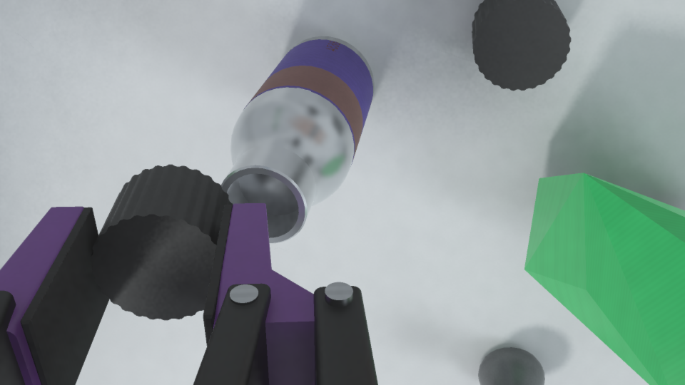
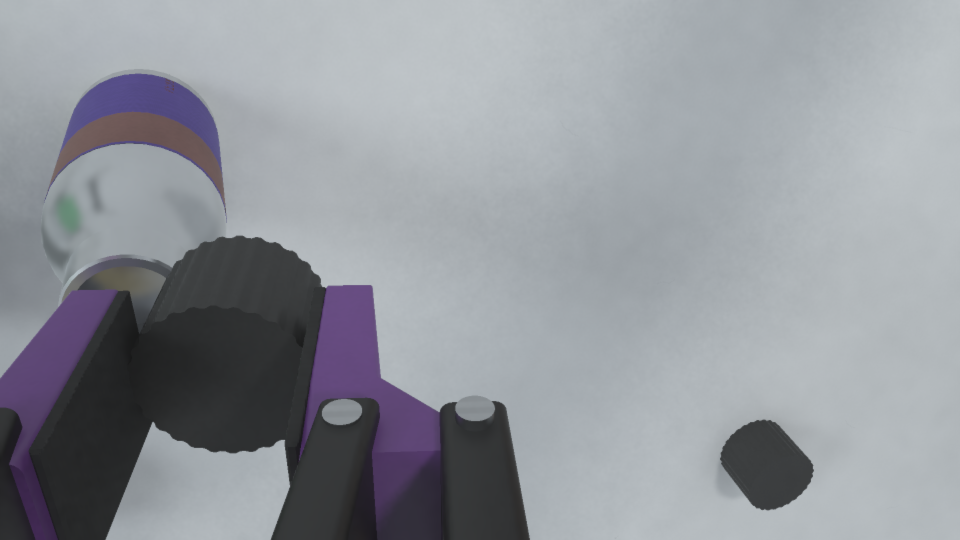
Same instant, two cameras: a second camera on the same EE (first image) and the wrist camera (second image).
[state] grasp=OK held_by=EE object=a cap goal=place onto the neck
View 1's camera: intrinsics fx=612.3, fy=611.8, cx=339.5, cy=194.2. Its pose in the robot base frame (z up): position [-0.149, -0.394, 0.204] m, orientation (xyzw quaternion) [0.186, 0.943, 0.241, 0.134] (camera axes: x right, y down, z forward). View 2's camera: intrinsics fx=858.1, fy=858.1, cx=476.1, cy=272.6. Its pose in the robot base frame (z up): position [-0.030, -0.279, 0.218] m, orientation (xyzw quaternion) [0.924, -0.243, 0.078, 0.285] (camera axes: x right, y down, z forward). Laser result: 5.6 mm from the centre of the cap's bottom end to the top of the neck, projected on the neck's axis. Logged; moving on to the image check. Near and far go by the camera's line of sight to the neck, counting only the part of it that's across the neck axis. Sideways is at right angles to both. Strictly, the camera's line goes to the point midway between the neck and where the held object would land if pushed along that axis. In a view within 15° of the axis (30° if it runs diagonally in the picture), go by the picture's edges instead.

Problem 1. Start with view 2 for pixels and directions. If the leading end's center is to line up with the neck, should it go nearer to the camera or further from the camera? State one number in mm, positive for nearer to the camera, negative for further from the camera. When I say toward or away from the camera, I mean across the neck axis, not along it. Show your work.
View 2: leading end at (247, 307), neck at (129, 312)
View 1: leading end at (176, 215), neck at (261, 206)
Let g be the gap along the axis, d the offset away from view 2's camera, and s the offset to the right in view 2
s ≈ 18.7 mm
In view 2 it looks -2.2 mm out along the axis: 0.53 g + 0.84 d - 0.1 s = -2.2
In view 1 it looks 10.9 mm out along the axis: 0.59 g - 0.77 d + 0.25 s = 10.9
Solving: g = 5.5 mm, d = -3.9 mm
Answer: -3.9
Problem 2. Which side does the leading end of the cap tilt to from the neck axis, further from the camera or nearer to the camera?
nearer
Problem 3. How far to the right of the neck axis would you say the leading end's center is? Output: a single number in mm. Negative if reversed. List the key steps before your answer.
Leading end at (247, 307), neck at (129, 312)
Gap along the axis ≈ 5.6 mm
Pushed straight on, it lands at (245, 290)
Its miss has a component of 116.5 px to the right
Scale that way ≈ 6.23 px/mm
Offset = 116.5 / 6.23 = 18.7 mm
Answer: 18.7
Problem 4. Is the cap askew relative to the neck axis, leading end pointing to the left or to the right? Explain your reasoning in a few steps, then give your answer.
Leading end at (247, 307)
20 mm back along its center line: (224, 381)
If it were straight, that would be at (255, 378)
The difference has a component of 31.2 px to the left
At about 7.06 px/mm, that's 31.2 / 7.06 = 4.4 mm
Its tail end leans asin(4.4 / 20) = 13° that way, so its leading end points to the right
Answer: right
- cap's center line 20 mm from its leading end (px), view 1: (159, 268)
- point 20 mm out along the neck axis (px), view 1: (235, 257)
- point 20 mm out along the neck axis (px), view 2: (122, 384)
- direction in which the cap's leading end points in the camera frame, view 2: [-0.06, -0.51, 0.86]
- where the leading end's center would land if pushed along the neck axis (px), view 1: (185, 203)
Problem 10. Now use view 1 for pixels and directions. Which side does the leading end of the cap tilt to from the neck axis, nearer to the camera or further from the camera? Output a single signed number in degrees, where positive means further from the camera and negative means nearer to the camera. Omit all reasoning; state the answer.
7
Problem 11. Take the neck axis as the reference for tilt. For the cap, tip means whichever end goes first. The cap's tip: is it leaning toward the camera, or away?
away
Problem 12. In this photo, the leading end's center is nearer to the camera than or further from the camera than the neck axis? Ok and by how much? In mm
further, 11.0 mm
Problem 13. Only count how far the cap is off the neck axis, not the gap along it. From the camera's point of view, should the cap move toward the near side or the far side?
Toward the near side.
